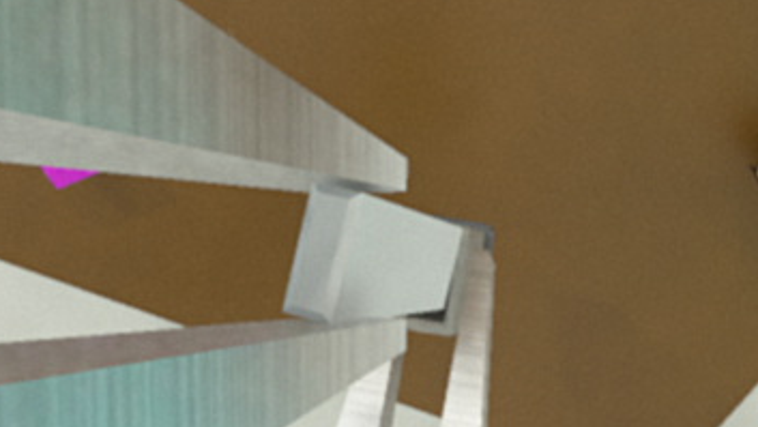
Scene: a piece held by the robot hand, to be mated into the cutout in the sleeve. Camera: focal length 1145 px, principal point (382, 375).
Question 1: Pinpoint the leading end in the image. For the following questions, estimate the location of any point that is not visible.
(438, 265)
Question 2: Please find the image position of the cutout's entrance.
(431, 277)
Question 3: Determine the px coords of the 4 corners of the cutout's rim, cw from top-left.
(418, 231), (458, 237), (444, 323), (405, 317)
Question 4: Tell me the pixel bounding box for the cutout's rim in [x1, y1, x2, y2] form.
[405, 231, 458, 323]
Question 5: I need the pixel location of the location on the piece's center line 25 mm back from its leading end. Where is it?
(410, 262)
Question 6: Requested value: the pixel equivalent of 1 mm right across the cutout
5.9
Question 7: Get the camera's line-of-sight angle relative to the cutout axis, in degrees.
8
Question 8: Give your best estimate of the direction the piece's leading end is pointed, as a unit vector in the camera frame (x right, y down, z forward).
[0.20, -0.08, 0.98]
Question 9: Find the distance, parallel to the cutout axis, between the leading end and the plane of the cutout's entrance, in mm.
Can't tell exactly when looking along the axis: roughly 0 to 15 mm. A side view would help.
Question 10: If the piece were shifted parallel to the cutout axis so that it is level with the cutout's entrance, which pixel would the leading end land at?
(447, 264)
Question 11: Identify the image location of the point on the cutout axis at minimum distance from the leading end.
(422, 278)
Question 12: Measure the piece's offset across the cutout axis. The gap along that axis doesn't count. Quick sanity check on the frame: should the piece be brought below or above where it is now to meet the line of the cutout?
Below
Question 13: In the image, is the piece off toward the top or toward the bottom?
Top
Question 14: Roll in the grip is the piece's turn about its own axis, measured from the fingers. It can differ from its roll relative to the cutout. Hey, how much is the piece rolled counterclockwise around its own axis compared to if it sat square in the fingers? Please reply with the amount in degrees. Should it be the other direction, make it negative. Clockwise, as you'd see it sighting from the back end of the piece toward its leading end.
-14
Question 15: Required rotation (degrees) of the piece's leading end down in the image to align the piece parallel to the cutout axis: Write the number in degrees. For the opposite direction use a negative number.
-1
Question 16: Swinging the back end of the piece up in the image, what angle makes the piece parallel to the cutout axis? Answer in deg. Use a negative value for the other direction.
-1
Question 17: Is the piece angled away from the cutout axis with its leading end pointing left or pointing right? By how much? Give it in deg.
2° right
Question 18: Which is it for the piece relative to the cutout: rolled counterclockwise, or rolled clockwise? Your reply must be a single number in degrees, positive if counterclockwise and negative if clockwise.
-5
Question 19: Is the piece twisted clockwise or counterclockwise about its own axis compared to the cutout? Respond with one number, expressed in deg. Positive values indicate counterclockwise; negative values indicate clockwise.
-5
